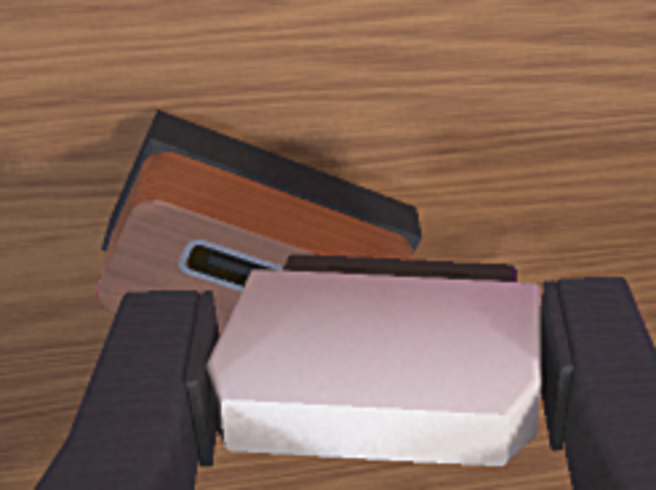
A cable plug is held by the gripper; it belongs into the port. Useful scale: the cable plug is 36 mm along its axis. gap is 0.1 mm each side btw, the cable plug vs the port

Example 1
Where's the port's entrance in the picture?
(285,286)

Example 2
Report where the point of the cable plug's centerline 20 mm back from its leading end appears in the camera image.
(383,353)

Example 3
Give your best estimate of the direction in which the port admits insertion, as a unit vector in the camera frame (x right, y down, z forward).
[-0.15, -0.51, 0.84]

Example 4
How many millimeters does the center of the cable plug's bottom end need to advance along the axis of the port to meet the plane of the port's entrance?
21.7 mm

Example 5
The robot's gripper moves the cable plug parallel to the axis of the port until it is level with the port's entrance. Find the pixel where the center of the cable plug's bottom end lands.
(391,196)

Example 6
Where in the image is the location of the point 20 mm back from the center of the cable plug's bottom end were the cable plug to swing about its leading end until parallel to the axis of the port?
(415,362)

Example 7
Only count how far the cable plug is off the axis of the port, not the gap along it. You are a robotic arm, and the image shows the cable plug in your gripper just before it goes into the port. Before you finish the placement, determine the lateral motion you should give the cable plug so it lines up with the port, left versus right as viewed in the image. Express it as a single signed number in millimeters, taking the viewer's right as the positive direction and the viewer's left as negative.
-18.3 mm

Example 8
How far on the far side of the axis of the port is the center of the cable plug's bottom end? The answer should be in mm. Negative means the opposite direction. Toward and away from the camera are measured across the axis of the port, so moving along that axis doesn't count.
-17.0

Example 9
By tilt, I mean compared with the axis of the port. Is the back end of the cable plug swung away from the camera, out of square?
No

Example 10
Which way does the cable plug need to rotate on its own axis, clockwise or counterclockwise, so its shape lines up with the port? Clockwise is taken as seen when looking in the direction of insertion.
clockwise

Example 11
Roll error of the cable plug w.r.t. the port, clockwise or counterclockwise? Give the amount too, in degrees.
27° counterclockwise

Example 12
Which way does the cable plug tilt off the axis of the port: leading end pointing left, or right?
right

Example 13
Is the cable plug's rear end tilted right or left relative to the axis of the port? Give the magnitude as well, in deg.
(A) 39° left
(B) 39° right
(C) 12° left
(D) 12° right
C

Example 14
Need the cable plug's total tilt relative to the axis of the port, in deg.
13
